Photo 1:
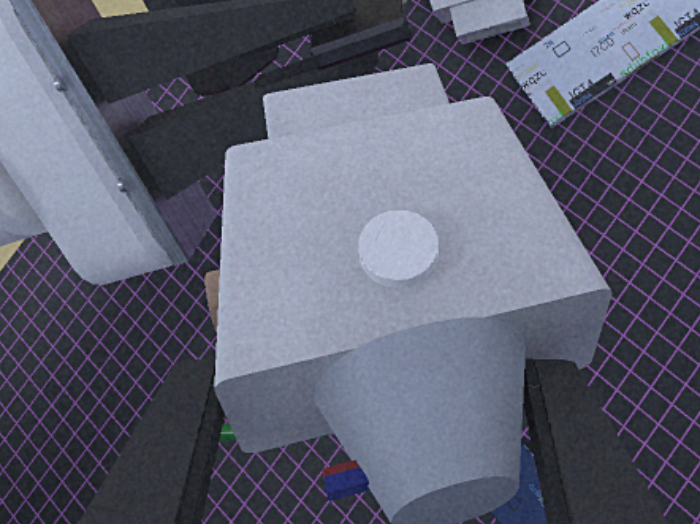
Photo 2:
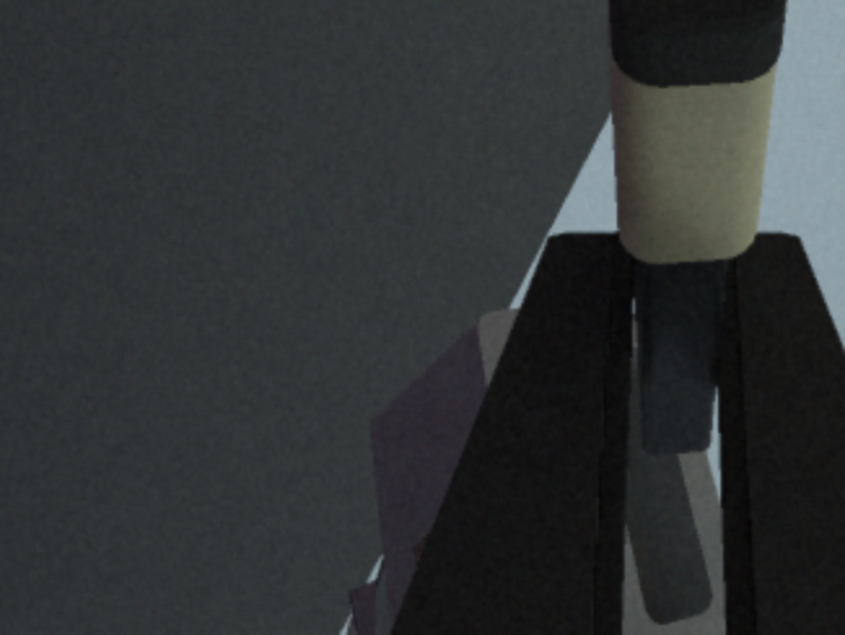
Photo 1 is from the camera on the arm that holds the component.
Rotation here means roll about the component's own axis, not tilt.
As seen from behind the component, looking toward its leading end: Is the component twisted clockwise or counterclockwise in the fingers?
counterclockwise
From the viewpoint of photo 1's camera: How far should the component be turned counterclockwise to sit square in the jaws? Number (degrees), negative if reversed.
-3
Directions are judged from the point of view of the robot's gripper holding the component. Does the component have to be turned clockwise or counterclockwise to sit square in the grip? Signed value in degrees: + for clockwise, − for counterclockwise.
3
